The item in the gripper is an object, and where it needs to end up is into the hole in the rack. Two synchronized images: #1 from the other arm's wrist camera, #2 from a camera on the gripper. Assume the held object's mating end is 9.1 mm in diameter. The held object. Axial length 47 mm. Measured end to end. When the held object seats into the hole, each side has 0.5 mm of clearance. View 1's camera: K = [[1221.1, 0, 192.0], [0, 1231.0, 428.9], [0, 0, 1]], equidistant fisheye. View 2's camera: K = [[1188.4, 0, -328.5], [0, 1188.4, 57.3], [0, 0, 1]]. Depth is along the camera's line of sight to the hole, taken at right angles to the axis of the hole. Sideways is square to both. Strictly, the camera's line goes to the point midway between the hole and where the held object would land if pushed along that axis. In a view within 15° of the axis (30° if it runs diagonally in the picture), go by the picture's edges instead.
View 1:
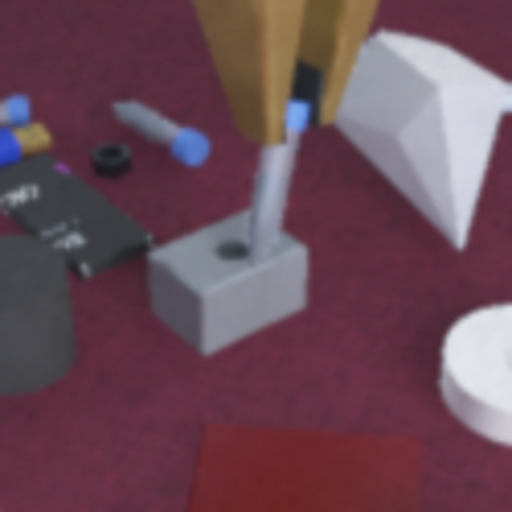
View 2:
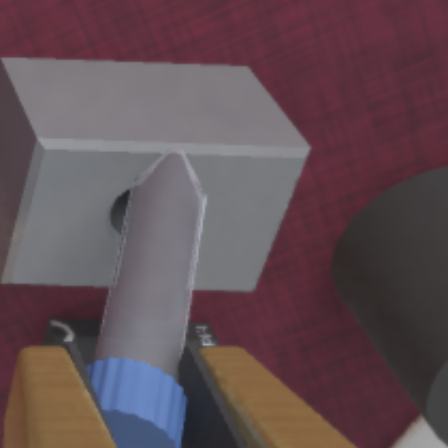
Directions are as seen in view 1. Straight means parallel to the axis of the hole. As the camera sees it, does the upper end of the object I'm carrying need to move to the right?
No

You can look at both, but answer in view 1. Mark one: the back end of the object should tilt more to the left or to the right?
left

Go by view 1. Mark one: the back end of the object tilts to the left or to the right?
right

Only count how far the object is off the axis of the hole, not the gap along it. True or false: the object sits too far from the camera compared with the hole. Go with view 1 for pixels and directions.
False

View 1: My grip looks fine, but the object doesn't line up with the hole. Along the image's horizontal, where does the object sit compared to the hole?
To the right of it.

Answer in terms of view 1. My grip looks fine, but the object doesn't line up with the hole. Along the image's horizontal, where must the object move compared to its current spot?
To the left of it.

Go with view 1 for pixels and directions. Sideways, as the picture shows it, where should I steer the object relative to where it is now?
Further left

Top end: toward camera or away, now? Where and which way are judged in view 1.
away
